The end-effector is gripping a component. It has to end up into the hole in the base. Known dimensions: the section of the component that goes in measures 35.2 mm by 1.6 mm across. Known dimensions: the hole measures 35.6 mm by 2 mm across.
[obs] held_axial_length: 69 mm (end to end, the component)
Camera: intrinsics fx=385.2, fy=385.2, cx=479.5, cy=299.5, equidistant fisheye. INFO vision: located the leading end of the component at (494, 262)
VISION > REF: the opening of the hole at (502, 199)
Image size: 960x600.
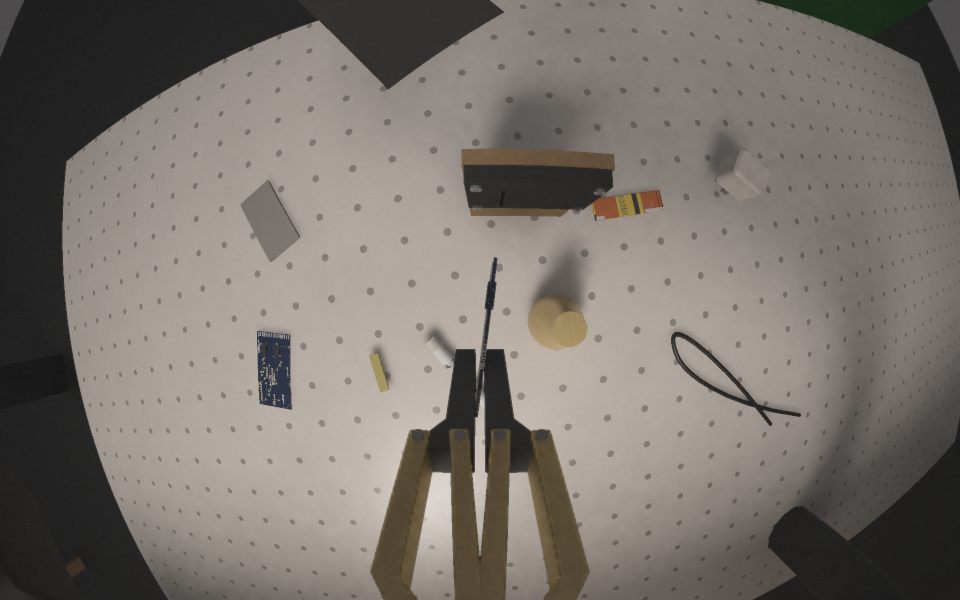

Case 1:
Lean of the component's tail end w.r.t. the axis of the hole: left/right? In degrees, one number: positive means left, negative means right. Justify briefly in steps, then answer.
Tip at (494, 262)
50 mm back along its center line: (481, 368)
If it were straight, that would be at (493, 368)
The difference has a component of 12.6 px left
At about 2.12 px/mm, that's 12.6 / 2.12 = 5.9 mm
Its tail end leans asin(5.9 / 50) = 7° that way, so its tip points right
Answer: 7

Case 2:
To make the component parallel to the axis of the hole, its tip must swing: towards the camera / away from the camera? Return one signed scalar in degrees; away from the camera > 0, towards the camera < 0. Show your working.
If it were straight, the component would be seen about 87° from end-on
It's seen about 82° from end-on
Its tail end leans 87 - 82 = 5° towards the camera, so its tip points away from the camera
Answer: -5
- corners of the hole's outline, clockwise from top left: (501, 191), (505, 191), (502, 206), (499, 206)
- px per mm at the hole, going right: 1.9
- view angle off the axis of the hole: 77°
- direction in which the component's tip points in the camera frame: [0.12, -0.99, 0.04]
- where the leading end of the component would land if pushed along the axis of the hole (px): (493, 190)
